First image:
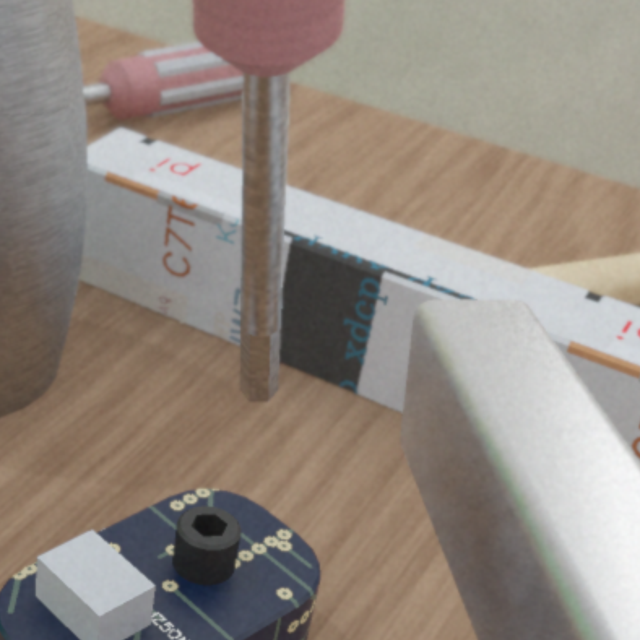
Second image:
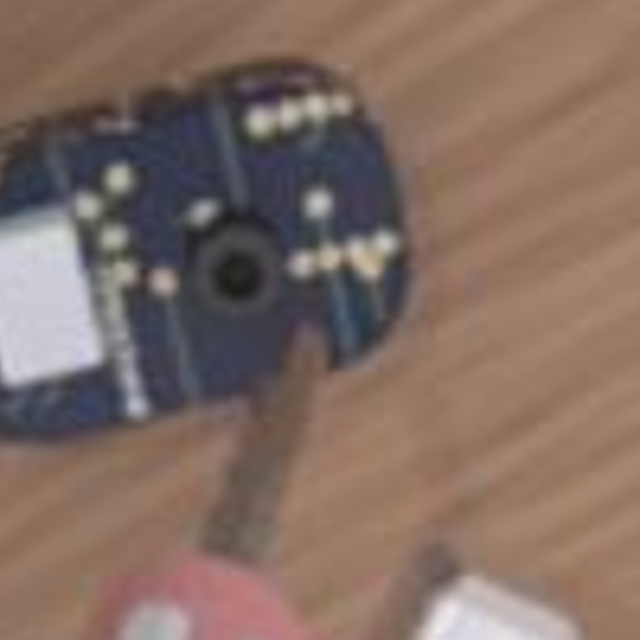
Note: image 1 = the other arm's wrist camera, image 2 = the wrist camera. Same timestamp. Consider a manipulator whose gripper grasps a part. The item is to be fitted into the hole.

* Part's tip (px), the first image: [258, 391]
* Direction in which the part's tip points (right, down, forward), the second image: [0.20, -0.54, 0.82]
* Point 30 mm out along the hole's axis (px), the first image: [243, 298]
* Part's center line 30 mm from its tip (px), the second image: [234, 543]
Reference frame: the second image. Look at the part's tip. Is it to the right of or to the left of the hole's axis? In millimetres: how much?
Right, 3.4 mm
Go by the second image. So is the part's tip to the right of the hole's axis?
Yes
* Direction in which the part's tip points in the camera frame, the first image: [0.06, 0.69, 0.72]
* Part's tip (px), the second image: [302, 346]
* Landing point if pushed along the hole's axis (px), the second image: [285, 278]
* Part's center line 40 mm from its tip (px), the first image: [266, 61]
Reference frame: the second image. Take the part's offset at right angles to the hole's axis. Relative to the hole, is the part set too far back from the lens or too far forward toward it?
Too far back from the lens, 1.0 mm.
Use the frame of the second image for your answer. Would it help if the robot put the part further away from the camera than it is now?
No
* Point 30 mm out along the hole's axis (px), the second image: [259, 397]
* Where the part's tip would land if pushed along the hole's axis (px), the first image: [237, 518]
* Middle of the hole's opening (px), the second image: [237, 275]
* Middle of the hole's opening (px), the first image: [209, 525]
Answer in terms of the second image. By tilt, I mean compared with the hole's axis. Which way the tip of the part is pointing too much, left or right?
It points too much to the right.
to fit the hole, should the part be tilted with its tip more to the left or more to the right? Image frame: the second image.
left
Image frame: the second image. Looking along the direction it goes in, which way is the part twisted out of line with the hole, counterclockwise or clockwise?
It's twisted 15° clockwise out of line.
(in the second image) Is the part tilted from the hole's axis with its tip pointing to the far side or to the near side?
Near side
